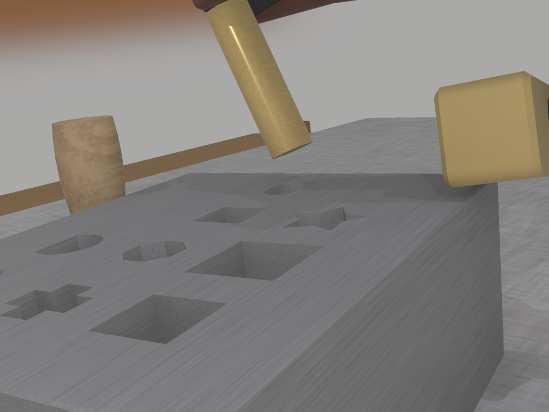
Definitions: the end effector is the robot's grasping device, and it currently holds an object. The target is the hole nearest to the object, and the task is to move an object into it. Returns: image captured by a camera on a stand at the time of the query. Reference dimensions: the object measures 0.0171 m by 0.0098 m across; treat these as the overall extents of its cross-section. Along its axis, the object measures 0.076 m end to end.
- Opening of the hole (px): (287, 187)
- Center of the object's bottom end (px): (293, 150)
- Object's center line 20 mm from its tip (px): (265, 91)
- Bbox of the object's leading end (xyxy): [272, 141, 312, 159]
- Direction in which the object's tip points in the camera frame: [0.42, 0.91, 0.01]
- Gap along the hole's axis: 10.5 mm
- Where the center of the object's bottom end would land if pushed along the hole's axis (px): (296, 183)
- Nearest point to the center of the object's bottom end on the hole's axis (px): (284, 153)
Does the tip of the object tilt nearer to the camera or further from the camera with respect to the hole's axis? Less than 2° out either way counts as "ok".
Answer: Nearer
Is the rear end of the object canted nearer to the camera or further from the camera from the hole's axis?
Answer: Further
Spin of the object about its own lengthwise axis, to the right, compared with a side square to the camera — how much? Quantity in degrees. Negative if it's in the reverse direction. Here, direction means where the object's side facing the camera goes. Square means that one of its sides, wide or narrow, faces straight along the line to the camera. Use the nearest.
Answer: -30.3
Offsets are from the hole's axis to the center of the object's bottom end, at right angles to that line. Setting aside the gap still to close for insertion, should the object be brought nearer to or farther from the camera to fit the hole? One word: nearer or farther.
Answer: nearer
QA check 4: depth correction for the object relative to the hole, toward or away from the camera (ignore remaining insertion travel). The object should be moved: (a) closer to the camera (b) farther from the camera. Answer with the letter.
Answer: a
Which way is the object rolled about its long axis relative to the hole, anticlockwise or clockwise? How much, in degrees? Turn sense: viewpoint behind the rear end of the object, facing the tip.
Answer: 0.8° anticlockwise
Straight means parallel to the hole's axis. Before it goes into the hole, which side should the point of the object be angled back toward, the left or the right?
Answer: It should be angled back toward the left.
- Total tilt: 22.3°
